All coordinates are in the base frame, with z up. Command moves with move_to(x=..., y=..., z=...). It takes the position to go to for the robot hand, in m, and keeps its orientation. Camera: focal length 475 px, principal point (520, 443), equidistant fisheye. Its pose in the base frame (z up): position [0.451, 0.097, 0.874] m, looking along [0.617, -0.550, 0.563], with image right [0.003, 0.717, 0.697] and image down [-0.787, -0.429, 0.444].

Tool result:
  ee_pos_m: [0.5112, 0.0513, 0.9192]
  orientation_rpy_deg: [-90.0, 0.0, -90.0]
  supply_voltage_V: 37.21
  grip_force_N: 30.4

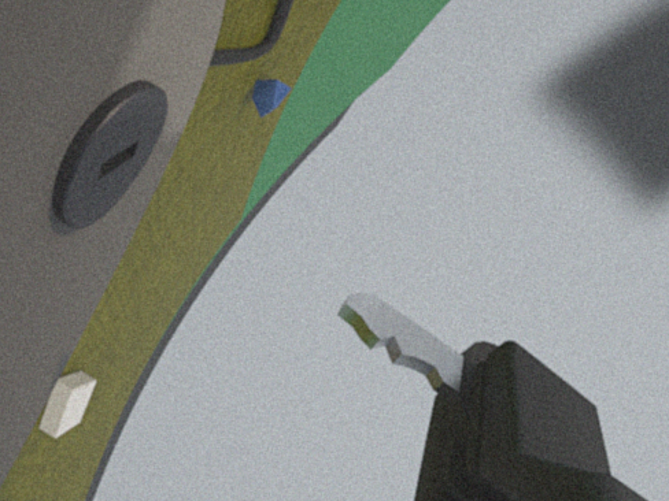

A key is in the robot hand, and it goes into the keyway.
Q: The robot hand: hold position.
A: move_to(x=0.5112, y=0.0513, z=0.9192)
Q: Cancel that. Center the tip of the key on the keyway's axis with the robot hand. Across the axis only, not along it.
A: move_to(x=0.5111, y=0.0513, z=0.9192)
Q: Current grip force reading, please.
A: 30.4 N
